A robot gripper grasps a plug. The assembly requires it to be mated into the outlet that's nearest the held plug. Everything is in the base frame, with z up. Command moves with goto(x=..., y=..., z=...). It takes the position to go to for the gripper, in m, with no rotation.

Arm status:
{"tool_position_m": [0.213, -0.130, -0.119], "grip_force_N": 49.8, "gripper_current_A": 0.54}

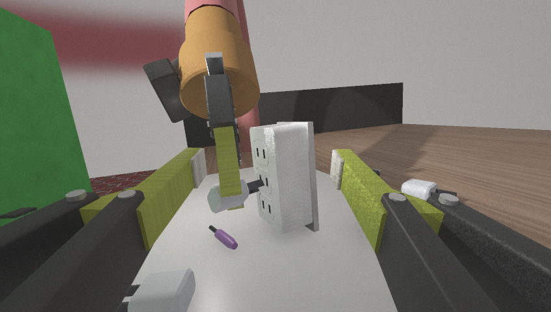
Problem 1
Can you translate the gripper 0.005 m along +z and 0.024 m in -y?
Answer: goto(x=0.213, y=-0.154, z=-0.114)

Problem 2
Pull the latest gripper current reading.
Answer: 0.54 A
